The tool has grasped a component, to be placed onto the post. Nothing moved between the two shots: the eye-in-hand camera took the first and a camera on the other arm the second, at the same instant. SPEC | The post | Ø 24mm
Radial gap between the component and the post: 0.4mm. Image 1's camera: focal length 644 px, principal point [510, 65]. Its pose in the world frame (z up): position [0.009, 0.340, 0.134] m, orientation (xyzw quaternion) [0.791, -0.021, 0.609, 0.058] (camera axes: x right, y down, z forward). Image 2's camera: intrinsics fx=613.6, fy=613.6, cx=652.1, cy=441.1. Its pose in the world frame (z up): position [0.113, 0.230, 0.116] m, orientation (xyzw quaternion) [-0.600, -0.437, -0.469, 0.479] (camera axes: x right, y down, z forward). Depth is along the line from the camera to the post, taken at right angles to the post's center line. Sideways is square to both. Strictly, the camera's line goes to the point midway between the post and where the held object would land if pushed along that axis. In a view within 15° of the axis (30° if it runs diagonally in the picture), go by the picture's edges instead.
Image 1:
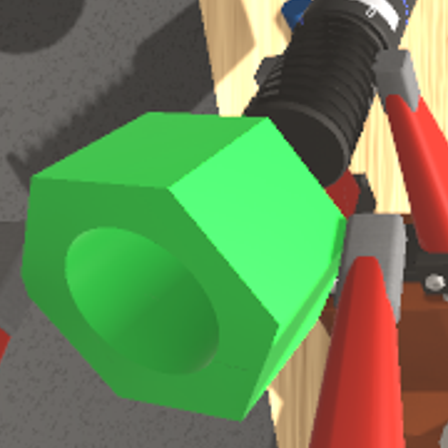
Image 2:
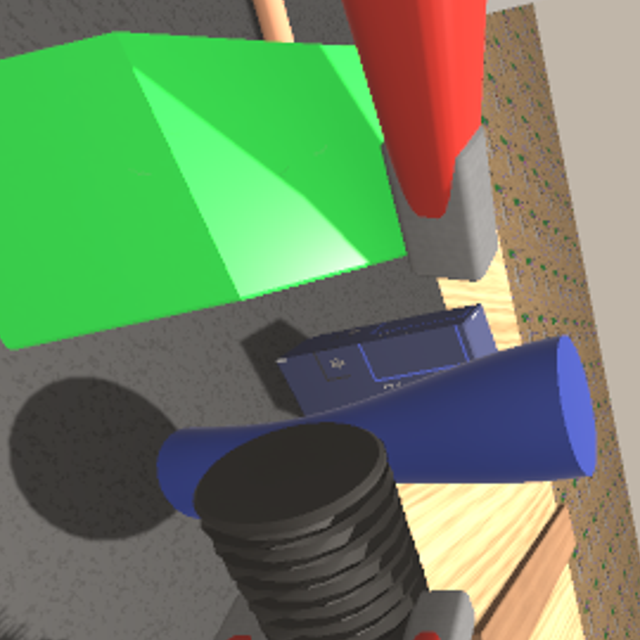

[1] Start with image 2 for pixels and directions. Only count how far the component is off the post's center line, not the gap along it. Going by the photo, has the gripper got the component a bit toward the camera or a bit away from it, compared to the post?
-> A bit away from the camera, 3.9 mm.

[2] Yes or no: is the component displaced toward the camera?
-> No

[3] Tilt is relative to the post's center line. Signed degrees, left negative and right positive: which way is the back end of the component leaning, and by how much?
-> -3.0°

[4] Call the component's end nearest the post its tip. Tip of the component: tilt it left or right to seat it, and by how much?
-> Left by 3.0°

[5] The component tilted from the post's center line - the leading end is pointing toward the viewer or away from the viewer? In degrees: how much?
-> Toward, 16.2 deg

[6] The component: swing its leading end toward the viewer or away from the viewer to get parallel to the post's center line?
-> Away
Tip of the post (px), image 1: [290, 151]
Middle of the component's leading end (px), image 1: [236, 219]
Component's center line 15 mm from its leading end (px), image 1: [169, 278]
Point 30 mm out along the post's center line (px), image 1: [227, 274]
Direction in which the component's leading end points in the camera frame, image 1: [0.27, -0.36, 0.89]
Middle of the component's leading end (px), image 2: [248, 289]
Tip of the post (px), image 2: [292, 467]
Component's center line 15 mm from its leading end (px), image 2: [184, 151]
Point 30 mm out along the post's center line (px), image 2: [196, 240]
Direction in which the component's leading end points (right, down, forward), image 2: [0.20, 0.90, 0.40]
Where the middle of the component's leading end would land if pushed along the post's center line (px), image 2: [309, 445]
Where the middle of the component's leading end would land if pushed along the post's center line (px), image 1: [284, 132]

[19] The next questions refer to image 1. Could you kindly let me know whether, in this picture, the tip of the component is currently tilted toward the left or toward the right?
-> The tip is tilted toward the right.
